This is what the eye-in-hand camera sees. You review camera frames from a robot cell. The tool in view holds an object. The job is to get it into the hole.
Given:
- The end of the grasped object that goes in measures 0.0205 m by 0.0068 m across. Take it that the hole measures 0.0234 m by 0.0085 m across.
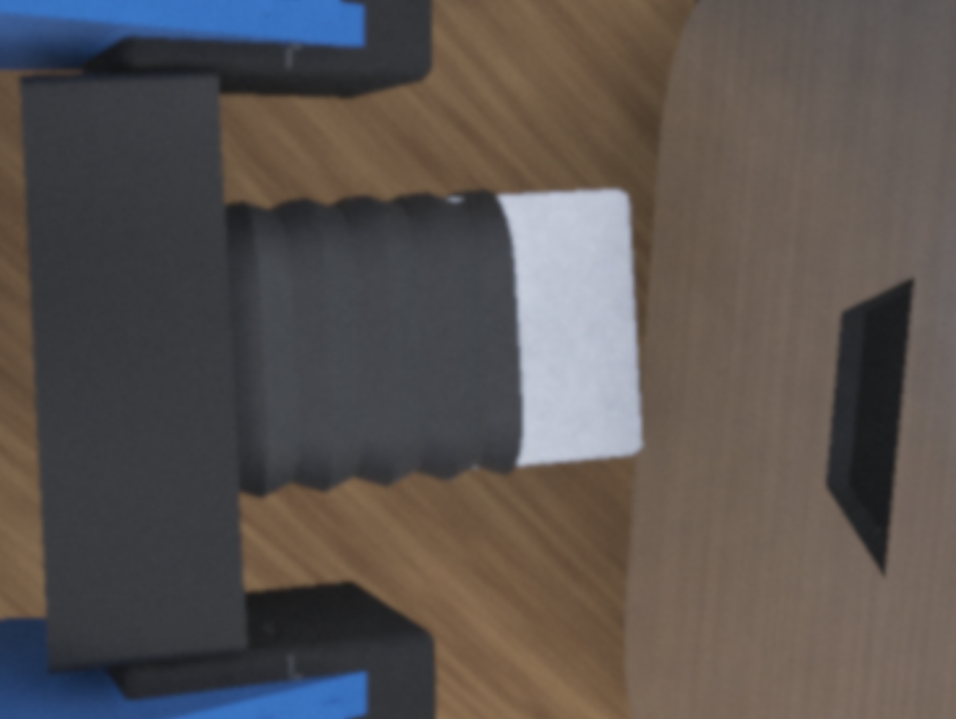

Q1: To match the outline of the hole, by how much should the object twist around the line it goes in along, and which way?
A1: Clockwise, 8°.

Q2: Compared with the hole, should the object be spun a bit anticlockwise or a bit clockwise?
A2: clockwise

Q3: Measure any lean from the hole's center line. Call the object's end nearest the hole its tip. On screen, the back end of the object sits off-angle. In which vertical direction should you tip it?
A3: Up

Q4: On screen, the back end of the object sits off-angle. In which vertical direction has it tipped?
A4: Down

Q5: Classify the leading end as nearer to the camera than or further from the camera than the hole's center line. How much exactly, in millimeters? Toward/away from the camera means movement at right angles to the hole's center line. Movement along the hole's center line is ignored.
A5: 5.2 mm further

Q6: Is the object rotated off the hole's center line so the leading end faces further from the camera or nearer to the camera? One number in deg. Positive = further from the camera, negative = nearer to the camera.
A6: -1
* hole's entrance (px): (865, 414)
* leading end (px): (617, 318)
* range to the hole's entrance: 11.5 cm
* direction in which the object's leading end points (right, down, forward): [0.98, -0.05, 0.20]
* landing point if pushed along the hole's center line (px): (821, 318)
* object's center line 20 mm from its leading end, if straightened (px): (375, 318)
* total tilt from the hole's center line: 4 degrees
